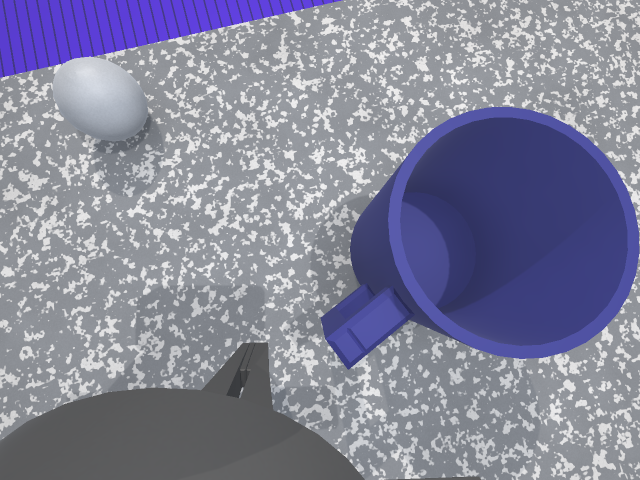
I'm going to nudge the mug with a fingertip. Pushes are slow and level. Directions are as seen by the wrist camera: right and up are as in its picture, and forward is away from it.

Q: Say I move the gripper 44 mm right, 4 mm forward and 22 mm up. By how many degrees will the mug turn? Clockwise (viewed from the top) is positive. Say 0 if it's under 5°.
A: 0

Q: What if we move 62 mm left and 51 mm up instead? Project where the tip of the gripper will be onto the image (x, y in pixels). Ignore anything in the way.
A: (121, 238)

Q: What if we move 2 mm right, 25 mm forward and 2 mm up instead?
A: (269, 329)

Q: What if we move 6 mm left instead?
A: (243, 350)

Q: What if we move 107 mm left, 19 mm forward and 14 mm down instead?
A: (61, 362)
